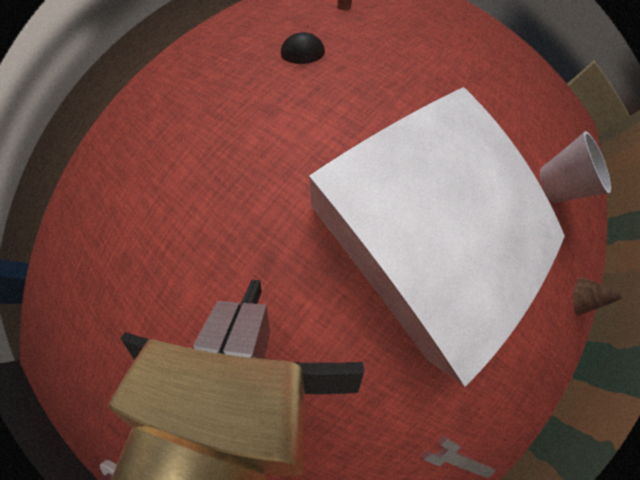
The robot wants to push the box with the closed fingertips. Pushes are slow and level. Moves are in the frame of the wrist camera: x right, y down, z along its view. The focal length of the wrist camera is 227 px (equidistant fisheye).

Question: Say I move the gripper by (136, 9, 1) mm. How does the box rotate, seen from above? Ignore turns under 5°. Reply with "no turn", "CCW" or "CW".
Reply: CCW

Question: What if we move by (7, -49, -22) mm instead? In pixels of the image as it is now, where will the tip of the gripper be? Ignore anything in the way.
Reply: (257, 209)

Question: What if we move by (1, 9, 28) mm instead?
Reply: (267, 289)

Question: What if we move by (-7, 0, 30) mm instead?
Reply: (258, 278)

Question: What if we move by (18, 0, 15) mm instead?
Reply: (285, 282)

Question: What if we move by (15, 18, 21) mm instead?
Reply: (282, 303)

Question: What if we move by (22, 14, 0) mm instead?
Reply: (288, 306)
